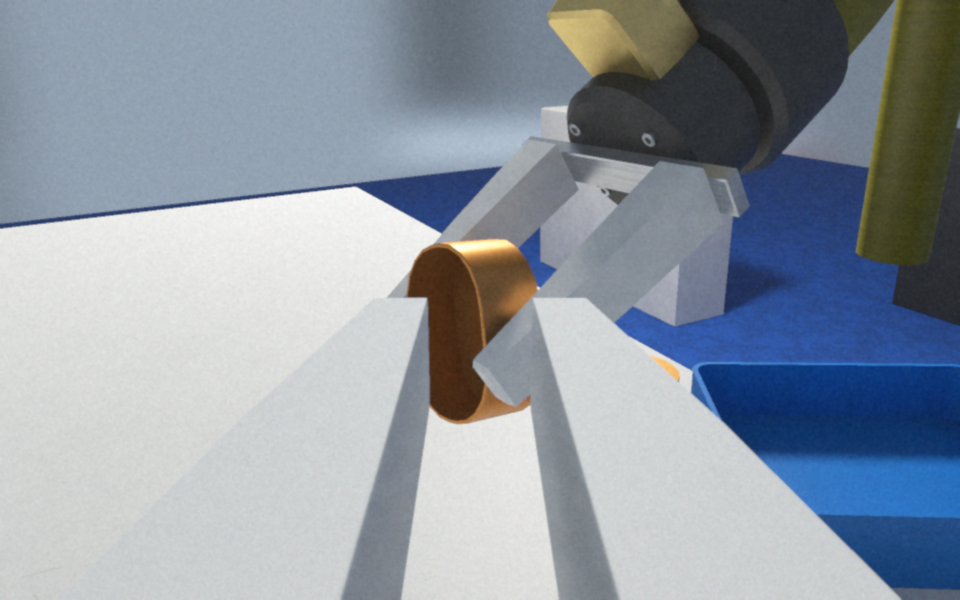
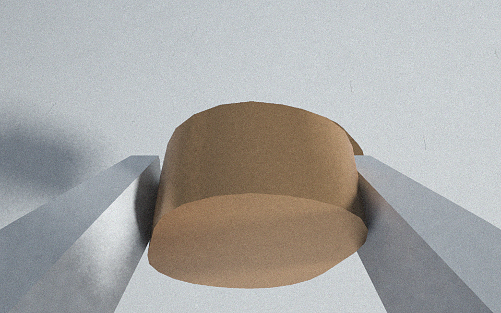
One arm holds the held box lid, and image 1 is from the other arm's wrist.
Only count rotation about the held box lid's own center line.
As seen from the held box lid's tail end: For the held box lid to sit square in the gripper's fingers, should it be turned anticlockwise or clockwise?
Anticlockwise

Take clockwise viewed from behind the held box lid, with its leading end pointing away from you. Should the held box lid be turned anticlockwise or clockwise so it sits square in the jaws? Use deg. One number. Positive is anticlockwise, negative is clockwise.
17.6

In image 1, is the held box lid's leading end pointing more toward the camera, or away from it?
Toward

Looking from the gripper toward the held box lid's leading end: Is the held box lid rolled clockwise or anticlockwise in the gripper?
Clockwise
